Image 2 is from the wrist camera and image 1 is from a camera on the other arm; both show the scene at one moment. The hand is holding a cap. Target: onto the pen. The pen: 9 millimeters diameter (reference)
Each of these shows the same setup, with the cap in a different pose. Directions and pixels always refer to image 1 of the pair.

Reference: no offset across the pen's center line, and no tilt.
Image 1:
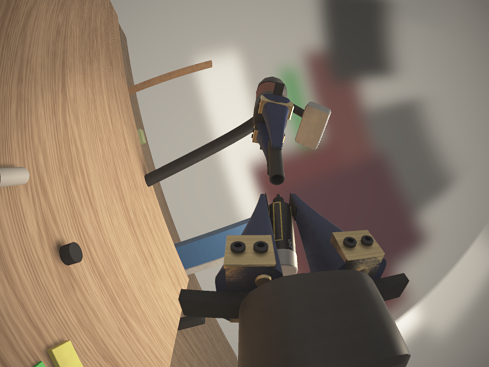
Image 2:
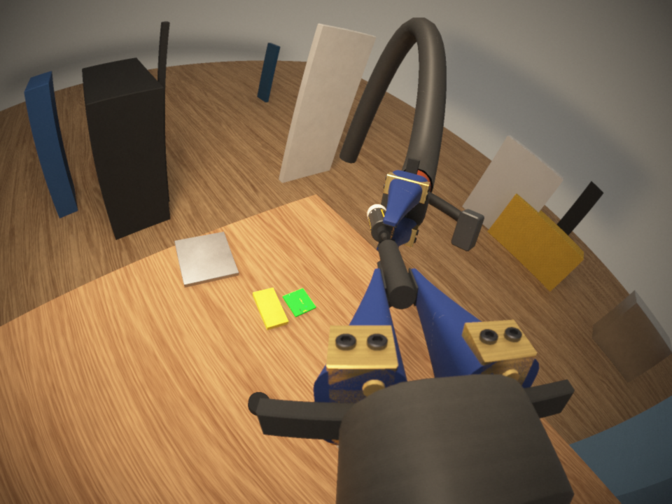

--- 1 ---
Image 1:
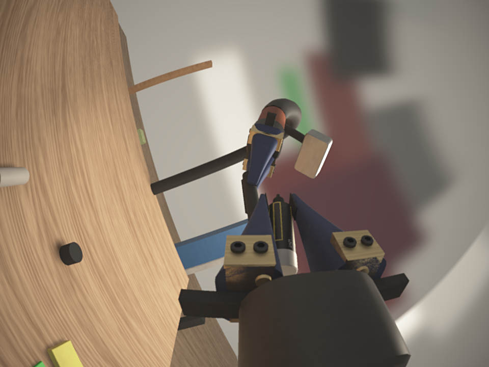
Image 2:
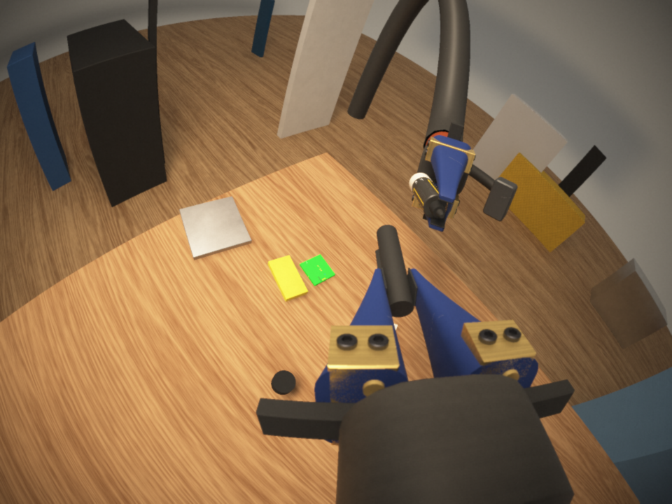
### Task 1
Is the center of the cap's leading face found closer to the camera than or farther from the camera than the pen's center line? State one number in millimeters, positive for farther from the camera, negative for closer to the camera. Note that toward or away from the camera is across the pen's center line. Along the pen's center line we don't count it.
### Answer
30
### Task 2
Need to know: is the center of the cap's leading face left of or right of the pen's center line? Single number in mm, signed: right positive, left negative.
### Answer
-17

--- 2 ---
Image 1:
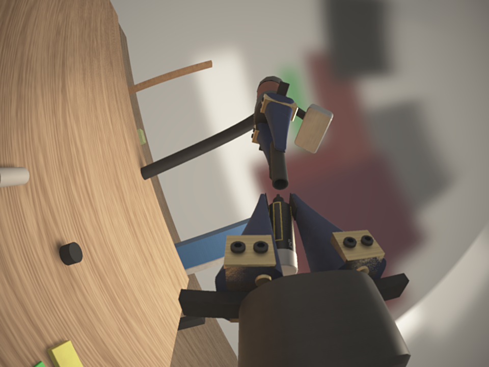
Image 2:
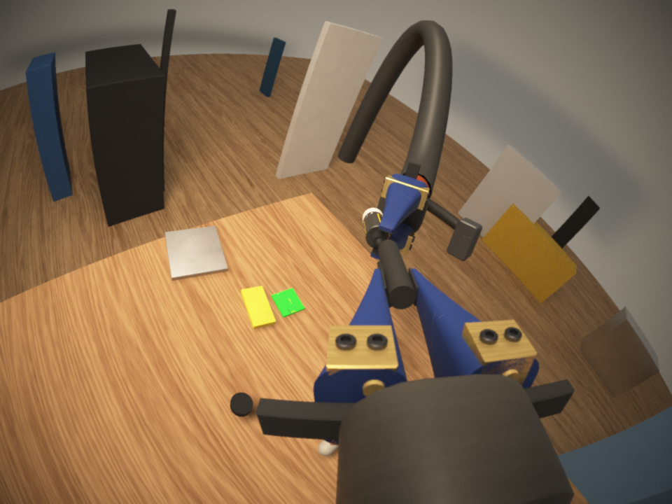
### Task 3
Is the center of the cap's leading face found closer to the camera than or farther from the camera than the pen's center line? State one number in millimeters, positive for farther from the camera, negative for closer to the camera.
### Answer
-4
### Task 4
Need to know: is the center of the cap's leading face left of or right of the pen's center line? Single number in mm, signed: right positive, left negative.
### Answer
2

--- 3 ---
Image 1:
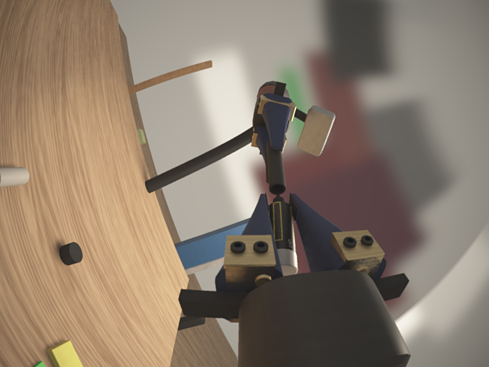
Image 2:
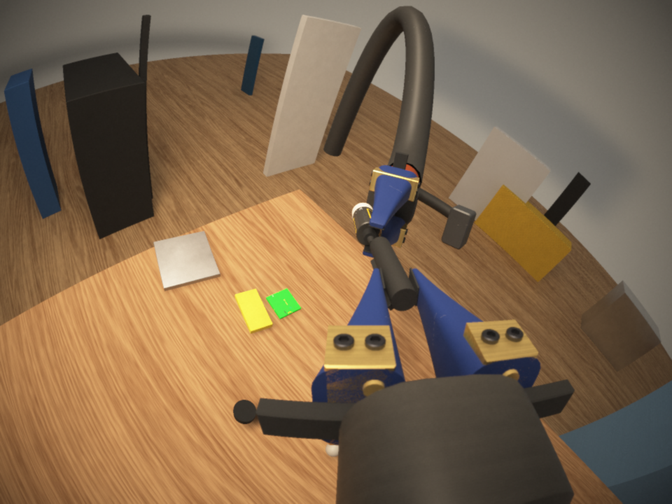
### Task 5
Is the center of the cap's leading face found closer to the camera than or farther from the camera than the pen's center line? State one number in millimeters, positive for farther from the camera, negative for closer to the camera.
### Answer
-5
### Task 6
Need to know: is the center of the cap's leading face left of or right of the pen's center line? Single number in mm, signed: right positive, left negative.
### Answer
0

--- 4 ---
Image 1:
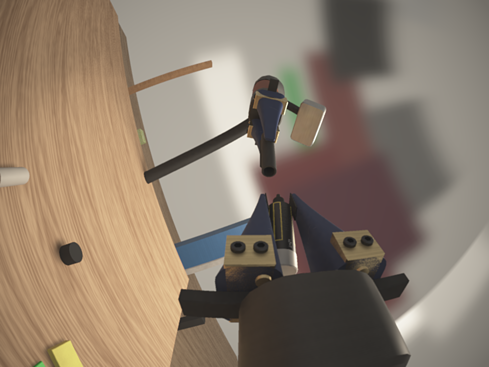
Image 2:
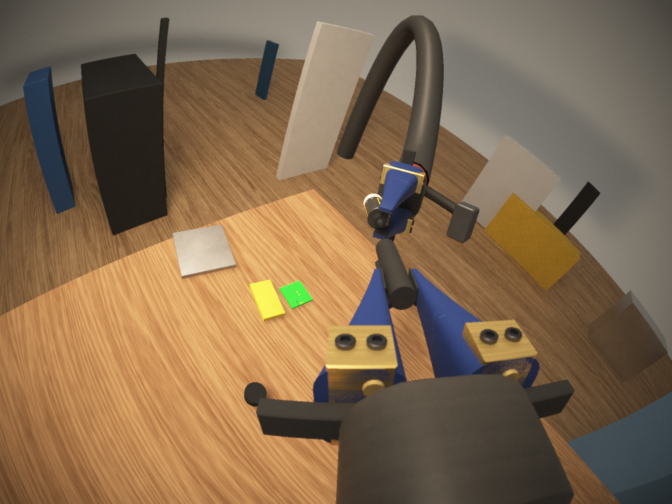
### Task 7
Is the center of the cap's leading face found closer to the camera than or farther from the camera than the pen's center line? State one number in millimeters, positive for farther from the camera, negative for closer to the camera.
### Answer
-2
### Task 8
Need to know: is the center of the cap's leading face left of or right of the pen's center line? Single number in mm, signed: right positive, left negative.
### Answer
-6
